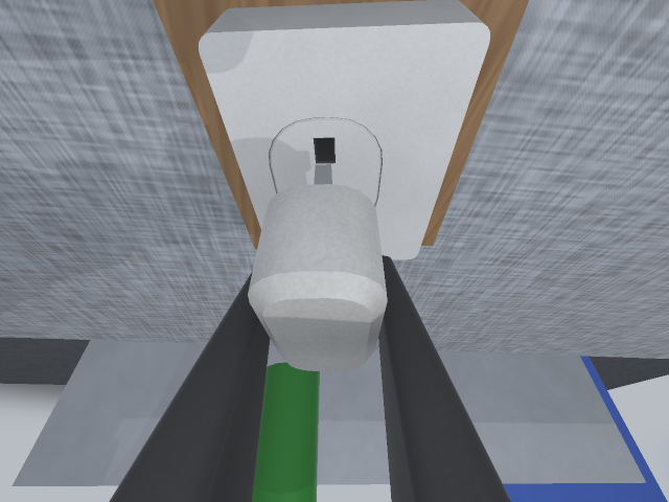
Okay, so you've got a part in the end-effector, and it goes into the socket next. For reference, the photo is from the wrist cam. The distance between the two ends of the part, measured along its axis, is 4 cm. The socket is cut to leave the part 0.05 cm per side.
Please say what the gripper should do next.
It's lined up and straight, so push it straight in.

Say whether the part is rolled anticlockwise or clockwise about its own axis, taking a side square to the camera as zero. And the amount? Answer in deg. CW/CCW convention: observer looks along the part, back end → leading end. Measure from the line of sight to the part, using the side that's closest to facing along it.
4° anticlockwise
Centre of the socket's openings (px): (326, 183)
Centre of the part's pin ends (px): (326, 205)
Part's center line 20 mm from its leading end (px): (324, 261)
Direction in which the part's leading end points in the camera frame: [0.00, -0.79, 0.61]
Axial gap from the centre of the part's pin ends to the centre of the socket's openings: 9.5 mm
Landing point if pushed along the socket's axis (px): (326, 184)
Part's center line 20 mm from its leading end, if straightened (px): (325, 261)
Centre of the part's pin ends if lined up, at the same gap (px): (326, 204)
